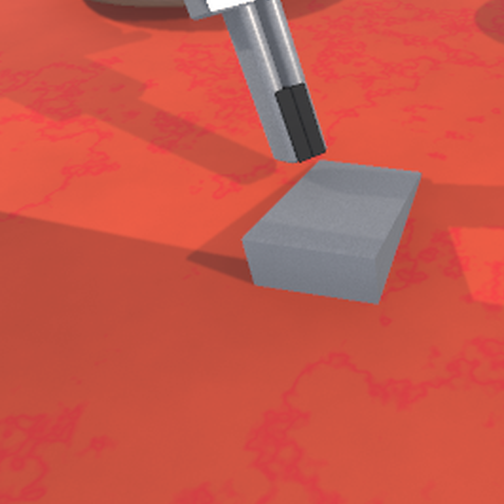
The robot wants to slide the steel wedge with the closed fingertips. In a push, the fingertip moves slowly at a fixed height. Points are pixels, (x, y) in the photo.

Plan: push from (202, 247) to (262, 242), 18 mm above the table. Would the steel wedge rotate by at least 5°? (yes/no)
yes
